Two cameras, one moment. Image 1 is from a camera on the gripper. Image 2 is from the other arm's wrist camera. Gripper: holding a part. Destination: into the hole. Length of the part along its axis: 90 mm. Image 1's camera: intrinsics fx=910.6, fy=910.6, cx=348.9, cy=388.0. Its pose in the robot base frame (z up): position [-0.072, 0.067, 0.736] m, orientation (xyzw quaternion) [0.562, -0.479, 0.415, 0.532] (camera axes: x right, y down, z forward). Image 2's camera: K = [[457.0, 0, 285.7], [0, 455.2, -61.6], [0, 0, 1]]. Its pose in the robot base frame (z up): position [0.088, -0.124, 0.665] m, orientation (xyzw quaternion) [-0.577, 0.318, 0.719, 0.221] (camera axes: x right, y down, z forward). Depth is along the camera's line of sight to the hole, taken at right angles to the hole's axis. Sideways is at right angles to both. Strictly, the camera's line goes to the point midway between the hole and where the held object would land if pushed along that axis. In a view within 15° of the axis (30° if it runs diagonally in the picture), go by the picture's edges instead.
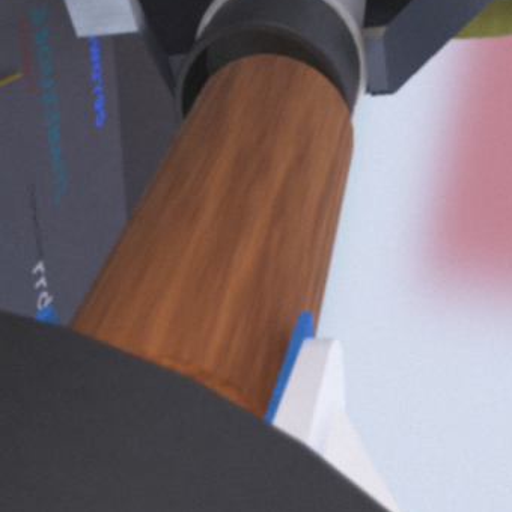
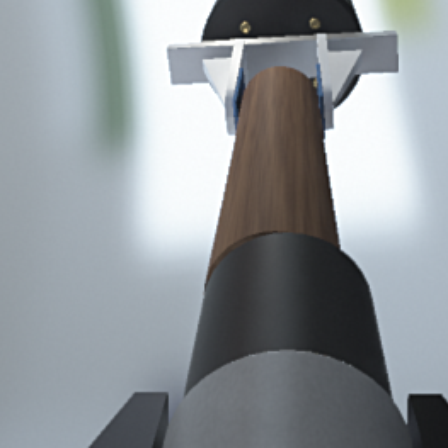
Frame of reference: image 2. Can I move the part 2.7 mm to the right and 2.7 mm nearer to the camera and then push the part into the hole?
Yes. It's already straight, so go ahead.
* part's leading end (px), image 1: (273, 136)
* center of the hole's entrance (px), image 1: (261, 113)
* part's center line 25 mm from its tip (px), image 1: (250, 197)
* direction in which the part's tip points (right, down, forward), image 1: [0.09, -0.63, 0.77]
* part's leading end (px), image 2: (275, 296)
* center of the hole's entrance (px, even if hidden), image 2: (287, 308)
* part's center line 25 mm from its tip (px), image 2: (277, 214)
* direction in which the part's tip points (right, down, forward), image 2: [0.00, 0.12, -0.99]
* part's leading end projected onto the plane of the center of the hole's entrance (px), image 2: (274, 319)
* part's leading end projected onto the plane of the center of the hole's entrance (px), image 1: (277, 125)
